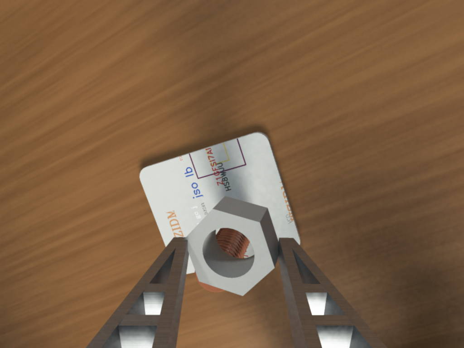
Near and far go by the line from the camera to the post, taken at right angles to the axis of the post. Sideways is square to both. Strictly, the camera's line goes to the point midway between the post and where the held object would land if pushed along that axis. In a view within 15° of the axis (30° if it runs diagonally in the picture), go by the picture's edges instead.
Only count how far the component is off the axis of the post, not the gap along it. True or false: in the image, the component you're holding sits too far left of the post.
False
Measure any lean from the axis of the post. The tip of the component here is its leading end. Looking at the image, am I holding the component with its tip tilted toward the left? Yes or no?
No
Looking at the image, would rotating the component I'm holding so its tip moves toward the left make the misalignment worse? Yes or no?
No
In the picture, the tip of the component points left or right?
right
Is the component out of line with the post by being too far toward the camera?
Yes
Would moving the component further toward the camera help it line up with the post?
No
